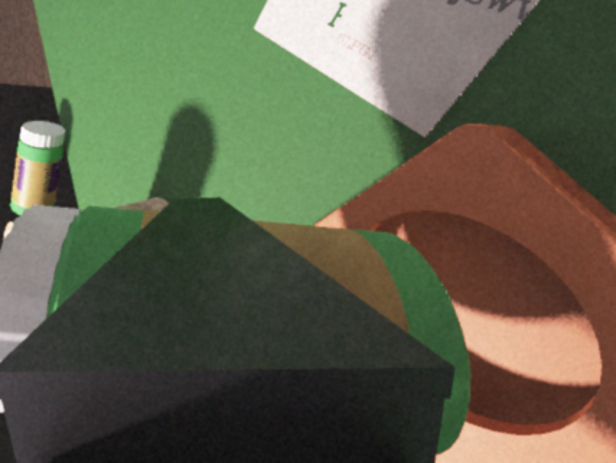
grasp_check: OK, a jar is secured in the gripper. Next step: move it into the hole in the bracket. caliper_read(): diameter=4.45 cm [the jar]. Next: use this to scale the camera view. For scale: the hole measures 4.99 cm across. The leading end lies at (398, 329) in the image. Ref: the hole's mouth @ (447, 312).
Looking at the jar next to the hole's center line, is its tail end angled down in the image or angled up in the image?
Up

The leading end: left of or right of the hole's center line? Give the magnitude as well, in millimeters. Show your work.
Leading end at (398, 329), hole at (447, 312)
Gap along the axis ≈ 15.4 mm
Pushed straight in, it lands at (425, 312)
Its miss has a component of 23.7 px left
Scale that way ≈ 4.84 px/mm
Offset = 23.7 / 4.84 = 4.9 mm
Answer: Left, 4.9 mm

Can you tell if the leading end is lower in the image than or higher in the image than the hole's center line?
Lower

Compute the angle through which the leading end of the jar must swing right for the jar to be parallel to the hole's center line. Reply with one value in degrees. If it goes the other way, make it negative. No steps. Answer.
-34

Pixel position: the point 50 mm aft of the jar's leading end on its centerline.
(190, 311)

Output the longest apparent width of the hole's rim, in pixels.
282 px

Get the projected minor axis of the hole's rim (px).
181 px

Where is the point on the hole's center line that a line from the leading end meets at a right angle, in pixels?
(421, 330)

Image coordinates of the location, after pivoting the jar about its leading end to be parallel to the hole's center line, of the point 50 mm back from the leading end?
(256, 421)

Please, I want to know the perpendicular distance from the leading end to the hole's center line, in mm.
5.3 mm
